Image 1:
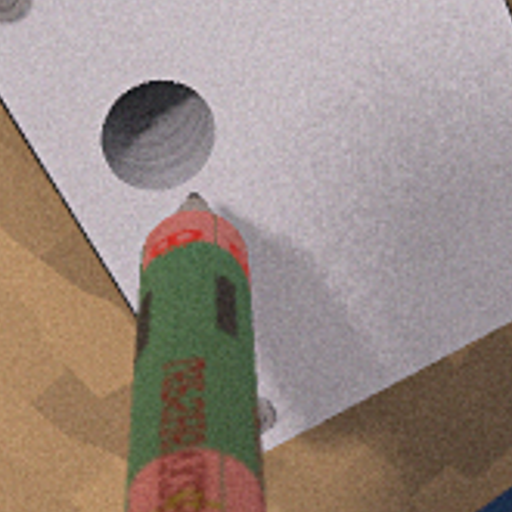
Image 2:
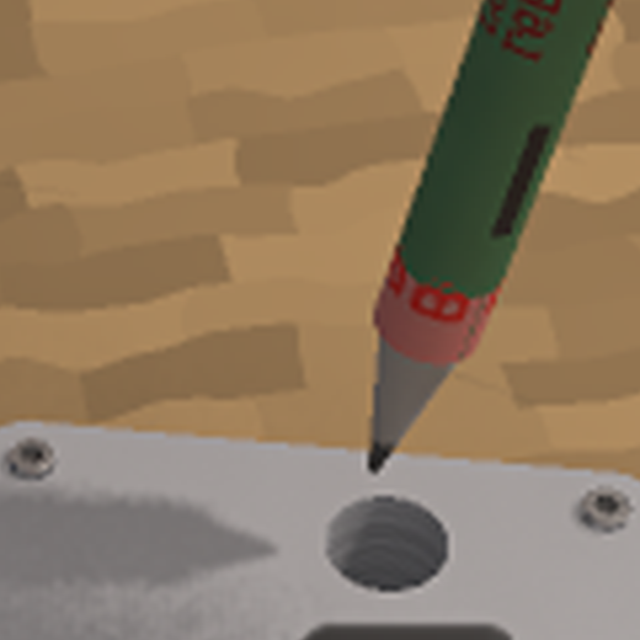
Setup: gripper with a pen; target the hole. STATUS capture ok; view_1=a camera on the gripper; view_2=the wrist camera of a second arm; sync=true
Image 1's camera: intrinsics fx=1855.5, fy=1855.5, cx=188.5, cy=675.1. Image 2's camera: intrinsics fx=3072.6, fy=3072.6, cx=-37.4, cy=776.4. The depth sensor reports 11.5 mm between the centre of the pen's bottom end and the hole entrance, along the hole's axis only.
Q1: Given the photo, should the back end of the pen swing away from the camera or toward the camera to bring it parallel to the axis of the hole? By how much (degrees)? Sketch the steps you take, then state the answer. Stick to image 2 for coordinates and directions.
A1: If it were straight, the pen would be seen about 42° from end-on
It's seen about 48° from end-on
Its back end leans 48 - 42 = 6° away from the camera, so its leading end points toward the camera
Answer: toward, 6 degrees
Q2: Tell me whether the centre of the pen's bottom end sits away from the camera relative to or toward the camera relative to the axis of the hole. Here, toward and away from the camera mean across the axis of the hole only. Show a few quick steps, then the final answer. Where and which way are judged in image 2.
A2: Image 2: leading end at [373, 469], hole at [386, 543]
Image 1: leading end at [194, 196], hole at [158, 136]
Let g be the gap along the axis, d the offset away from image 2's camera, and s the offset to the right in image 2
s ≈ -2.0 mm
In image 2 it looks 6.7 mm out along the axis: 0.65 g + 0.76 d = 6.7
In image 1 it looks 1.2 mm across the axis (right is positive): -0.99 d - 0.14 s = 1.2
Solving: g = 11.4 mm, d = -0.9 mm
Answer: toward
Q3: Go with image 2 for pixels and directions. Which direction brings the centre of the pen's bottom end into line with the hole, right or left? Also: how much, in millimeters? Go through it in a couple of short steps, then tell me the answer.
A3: Leading end at [373, 469], hole at [386, 543]
Gap along the axis ≈ 11.5 mm
Pushed straight in, it lands at [364, 548]
Its miss has a component of 21.2 px left
Scale that way ≈ 10.4 px/mm
Offset = 21.2 / 10.4 = 2.0 mm
Answer: right, 2.0 mm
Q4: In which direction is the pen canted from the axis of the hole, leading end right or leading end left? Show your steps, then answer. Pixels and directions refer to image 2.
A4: Leading end at [373, 469]
50 mm back along its center line: [533, 37]
If it were straight, that would be at [416, 57]
The difference has a component of 114.6 px right
At about 12.46 px/mm, that's 114.6 / 12.46 = 9.2 mm
Its back end leans asin(9.2 / 50) = 11° that way, so its leading end points left
Answer: left
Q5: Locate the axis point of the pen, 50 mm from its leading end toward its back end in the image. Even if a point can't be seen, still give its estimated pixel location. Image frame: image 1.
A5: [195, 411]
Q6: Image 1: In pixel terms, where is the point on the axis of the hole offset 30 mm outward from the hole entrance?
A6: [209, 273]
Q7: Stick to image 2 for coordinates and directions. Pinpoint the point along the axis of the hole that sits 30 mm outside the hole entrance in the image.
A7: [411, 326]
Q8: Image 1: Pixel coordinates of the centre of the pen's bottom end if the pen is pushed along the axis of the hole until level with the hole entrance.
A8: [175, 148]
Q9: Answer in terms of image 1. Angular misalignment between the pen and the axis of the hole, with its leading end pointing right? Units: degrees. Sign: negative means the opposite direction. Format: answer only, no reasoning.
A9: 7
